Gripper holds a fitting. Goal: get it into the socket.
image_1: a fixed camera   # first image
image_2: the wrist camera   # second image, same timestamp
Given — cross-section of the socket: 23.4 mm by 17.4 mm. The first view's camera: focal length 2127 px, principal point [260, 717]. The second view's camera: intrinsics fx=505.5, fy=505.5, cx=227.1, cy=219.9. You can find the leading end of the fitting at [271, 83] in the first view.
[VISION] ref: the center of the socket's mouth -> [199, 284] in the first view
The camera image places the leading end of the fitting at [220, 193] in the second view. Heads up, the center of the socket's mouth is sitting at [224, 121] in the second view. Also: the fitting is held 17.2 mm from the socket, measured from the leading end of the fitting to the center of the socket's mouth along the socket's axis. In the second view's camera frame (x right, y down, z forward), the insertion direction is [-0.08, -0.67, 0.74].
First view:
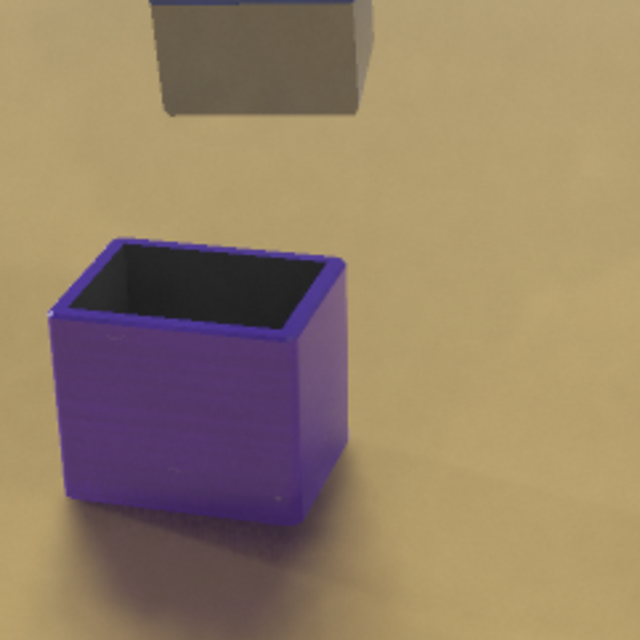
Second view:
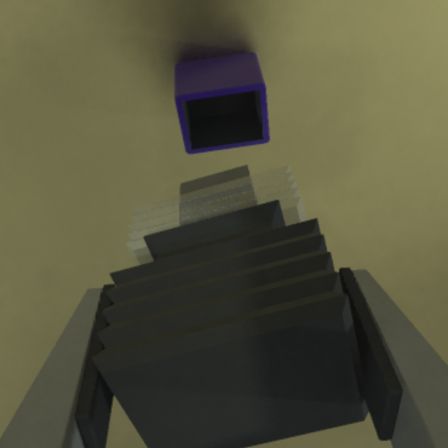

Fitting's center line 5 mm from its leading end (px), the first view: [267, 39]
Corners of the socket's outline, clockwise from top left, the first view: [124, 243], [327, 262], [281, 329], [66, 308]
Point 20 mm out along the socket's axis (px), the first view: [189, 99]
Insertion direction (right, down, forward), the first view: [0.03, 0.82, 0.58]
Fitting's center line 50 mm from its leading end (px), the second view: [231, 306]
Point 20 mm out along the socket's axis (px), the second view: [229, 158]
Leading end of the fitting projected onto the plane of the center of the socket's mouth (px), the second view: [216, 160]
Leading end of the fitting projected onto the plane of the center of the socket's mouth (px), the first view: [275, 236]
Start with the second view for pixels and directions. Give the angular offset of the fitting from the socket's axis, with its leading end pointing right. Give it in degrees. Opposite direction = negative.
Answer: 0
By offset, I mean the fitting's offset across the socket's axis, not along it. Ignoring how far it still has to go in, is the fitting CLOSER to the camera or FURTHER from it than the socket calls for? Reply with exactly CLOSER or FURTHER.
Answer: FURTHER
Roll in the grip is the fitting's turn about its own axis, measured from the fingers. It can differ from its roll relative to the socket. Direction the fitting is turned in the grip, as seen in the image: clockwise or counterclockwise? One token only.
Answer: counterclockwise
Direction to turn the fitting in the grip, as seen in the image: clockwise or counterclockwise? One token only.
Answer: clockwise
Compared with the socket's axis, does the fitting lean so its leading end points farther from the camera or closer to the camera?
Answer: Farther
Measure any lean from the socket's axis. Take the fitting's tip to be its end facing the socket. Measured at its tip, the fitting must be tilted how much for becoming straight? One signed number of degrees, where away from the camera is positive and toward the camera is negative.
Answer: -9°
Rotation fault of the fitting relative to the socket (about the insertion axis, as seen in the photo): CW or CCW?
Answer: CCW
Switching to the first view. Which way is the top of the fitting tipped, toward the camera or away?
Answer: toward
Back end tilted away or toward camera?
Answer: toward
